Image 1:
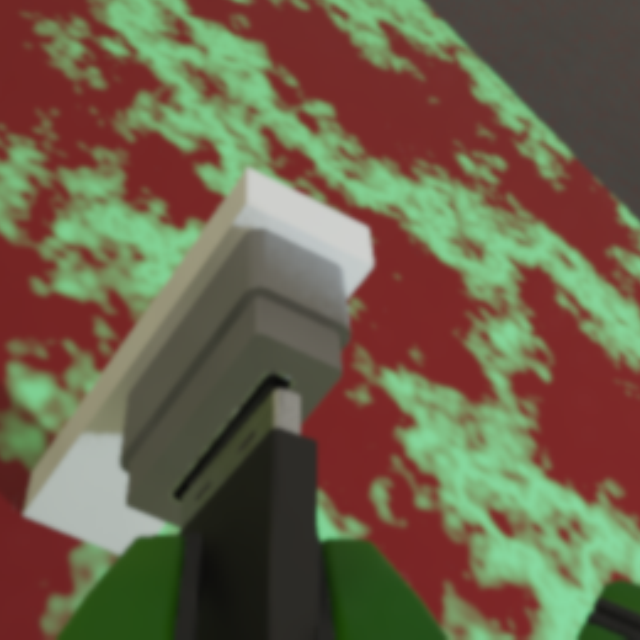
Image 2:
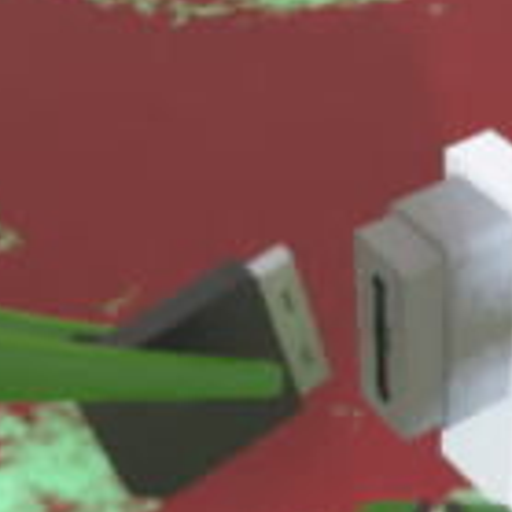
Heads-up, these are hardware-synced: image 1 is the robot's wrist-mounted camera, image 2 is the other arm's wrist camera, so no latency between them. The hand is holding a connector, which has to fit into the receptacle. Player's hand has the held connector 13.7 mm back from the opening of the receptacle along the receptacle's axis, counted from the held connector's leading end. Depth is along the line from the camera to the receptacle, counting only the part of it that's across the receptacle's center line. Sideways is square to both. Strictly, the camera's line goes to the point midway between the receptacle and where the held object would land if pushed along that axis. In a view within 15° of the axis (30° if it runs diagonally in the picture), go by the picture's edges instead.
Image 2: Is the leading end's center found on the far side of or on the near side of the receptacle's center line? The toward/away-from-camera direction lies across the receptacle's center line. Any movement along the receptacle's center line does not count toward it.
near side
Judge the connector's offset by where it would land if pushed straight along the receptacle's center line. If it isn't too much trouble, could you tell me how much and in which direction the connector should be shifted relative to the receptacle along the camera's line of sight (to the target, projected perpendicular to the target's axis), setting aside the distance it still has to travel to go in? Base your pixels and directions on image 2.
5.4 mm away from the camera
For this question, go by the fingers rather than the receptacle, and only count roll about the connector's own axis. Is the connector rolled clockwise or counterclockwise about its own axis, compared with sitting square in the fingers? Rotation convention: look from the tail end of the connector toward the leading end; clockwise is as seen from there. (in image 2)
clockwise
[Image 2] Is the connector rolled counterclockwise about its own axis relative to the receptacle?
yes
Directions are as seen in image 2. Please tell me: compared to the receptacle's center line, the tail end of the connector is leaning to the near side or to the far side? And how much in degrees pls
far side, 5°
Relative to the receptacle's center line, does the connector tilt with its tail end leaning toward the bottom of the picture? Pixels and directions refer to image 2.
yes
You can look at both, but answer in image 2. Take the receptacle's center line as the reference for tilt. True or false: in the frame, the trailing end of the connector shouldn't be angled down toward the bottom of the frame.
True
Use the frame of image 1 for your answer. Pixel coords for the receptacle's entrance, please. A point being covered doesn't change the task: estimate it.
(229, 441)
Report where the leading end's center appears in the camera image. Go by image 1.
(238, 449)
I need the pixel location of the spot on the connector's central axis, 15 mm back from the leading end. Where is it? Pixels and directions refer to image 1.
(233, 540)
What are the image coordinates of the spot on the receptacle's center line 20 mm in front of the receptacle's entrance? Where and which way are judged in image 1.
(227, 538)
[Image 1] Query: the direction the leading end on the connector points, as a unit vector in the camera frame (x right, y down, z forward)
[0.05, -0.61, 0.79]
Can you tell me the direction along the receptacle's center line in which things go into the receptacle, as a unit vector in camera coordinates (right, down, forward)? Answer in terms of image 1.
[0.02, -0.47, 0.88]
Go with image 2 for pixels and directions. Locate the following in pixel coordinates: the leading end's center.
(306, 312)
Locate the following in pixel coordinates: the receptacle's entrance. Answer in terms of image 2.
(381, 341)
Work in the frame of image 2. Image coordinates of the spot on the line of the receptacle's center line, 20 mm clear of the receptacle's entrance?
(295, 383)
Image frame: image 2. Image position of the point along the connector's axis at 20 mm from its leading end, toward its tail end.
(220, 369)
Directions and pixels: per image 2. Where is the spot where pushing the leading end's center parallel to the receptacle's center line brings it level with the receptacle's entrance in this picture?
(366, 285)
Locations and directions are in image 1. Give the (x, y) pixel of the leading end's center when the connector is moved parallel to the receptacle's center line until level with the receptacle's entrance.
(239, 386)
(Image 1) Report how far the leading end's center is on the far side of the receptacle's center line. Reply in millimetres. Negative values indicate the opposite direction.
-12.5
